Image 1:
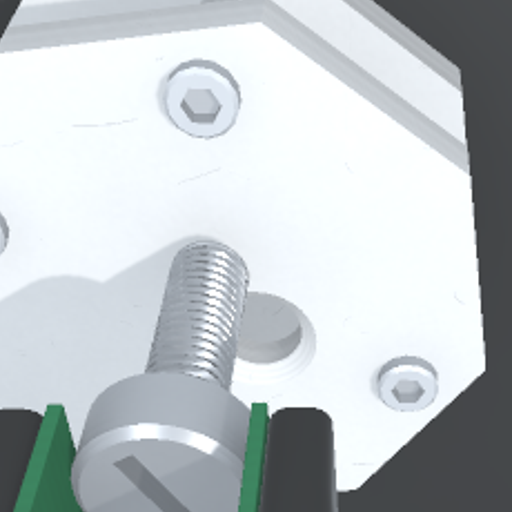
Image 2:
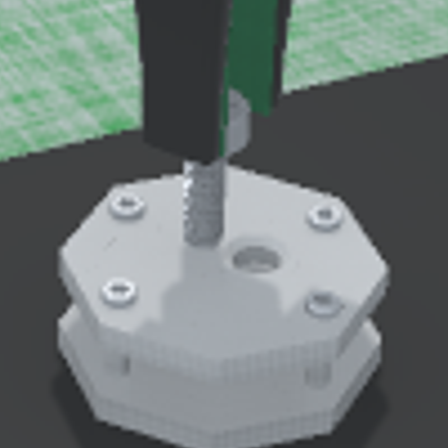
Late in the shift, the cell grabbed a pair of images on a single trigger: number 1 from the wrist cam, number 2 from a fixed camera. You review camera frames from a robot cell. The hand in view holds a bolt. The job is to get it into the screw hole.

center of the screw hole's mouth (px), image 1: (257,340)
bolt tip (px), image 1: (210,272)
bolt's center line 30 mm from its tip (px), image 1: (166,484)
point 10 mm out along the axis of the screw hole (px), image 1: (250,400)
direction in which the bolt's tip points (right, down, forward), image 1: [0.01, -0.72, 0.69]
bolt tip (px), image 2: (202,238)
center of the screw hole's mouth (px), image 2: (257,253)
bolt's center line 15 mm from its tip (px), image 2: (205,175)
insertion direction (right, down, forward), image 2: [-0.01, 0.82, 0.58]
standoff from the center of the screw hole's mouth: 1.8 mm
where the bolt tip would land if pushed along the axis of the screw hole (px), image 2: (202,245)
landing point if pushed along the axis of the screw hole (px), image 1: (212,261)
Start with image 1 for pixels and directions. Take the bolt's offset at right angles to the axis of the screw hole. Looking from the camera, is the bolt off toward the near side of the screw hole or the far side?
Near side
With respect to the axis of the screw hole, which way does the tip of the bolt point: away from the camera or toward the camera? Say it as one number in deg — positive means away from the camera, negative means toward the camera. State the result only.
-1
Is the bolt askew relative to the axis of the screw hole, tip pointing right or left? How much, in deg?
right, 1°
